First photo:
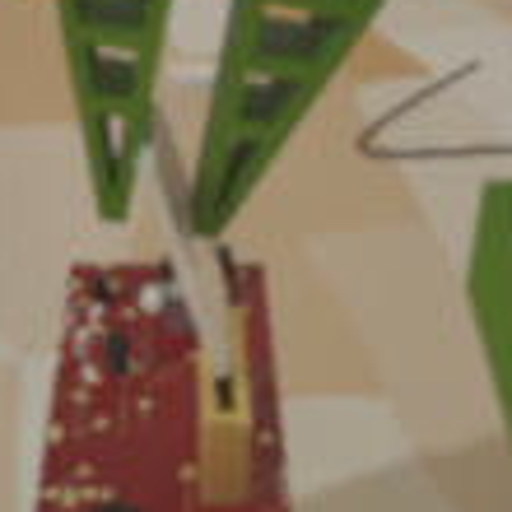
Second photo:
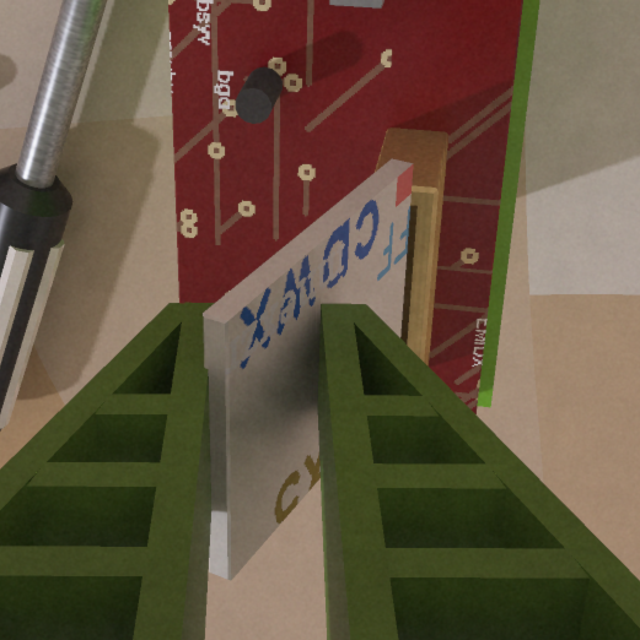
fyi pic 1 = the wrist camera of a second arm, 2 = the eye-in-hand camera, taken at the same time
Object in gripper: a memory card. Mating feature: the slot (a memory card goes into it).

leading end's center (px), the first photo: [221, 328]
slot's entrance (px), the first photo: [223, 358]
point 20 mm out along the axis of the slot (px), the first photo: [226, 230]
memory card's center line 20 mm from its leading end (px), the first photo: [176, 207]
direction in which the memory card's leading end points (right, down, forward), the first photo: [0.33, 0.84, 0.43]
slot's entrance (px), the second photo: [395, 319]
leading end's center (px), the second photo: [395, 279]
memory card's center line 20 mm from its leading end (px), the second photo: [293, 380]
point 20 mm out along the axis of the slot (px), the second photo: [370, 439]
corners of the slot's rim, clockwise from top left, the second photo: [388, 203], [417, 205], [401, 424], [374, 421]
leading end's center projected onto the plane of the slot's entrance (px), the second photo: [396, 271]
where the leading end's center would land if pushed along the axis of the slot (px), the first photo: [221, 337]
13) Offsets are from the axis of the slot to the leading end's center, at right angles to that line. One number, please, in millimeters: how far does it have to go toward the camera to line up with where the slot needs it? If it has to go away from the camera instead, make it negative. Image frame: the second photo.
-5.2 mm
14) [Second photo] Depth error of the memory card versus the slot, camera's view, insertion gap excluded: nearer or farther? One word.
nearer
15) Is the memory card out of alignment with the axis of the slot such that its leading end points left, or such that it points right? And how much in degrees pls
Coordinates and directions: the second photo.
18.6° right
